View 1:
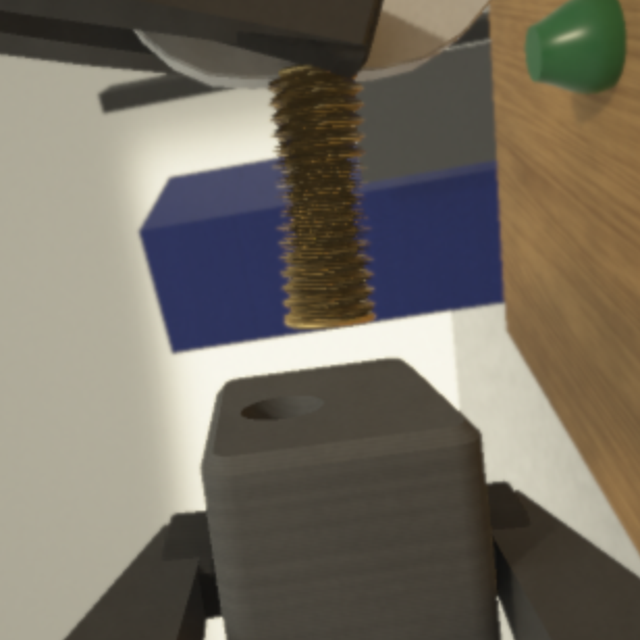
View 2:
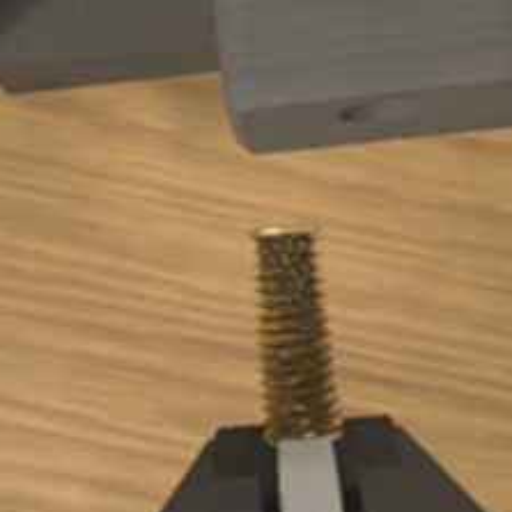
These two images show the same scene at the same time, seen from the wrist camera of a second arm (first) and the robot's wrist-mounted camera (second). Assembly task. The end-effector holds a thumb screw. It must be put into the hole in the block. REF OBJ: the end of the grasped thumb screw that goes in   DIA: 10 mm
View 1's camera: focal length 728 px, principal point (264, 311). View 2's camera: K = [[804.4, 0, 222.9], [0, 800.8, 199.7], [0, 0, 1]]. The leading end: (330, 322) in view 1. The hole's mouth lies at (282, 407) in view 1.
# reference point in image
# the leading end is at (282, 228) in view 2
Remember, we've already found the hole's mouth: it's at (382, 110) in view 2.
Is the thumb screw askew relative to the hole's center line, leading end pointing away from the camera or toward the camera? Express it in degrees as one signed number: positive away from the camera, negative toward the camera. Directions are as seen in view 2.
-3
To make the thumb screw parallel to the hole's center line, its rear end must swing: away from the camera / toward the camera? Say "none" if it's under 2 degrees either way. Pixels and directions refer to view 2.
toward
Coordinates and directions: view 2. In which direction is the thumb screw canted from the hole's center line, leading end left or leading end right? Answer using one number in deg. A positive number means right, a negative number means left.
1
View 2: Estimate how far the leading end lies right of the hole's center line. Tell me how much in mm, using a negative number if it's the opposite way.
-13.5
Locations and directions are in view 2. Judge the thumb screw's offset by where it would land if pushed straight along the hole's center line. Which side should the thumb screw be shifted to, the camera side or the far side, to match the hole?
The camera side, 5.4 mm.
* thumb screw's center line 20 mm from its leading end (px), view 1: (317, 131)
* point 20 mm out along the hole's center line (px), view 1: (261, 250)
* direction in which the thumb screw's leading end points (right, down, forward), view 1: [0.08, 0.99, 0.13]
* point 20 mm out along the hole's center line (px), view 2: (403, 279)
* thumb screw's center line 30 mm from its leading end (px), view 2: (307, 472)
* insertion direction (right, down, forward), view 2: [-0.10, -0.99, 0.14]
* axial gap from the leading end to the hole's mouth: 12.1 mm
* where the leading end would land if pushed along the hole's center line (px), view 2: (272, 134)
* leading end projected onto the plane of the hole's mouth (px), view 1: (343, 430)
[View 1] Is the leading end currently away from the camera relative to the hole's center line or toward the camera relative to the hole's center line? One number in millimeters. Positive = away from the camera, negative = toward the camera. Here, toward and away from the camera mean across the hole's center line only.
-12.9
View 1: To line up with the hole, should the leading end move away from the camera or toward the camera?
away
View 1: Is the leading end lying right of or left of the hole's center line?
right
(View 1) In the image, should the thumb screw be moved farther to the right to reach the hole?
No
